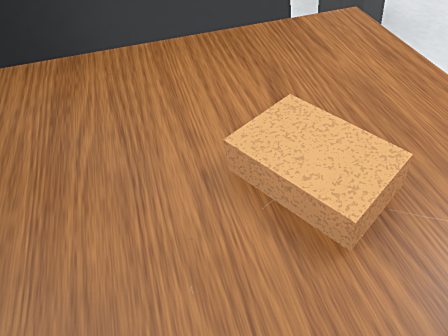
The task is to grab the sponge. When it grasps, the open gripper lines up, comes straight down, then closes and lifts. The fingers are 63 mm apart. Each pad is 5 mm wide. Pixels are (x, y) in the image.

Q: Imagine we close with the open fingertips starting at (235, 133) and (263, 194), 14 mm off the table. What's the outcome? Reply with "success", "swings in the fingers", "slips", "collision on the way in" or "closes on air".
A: slips
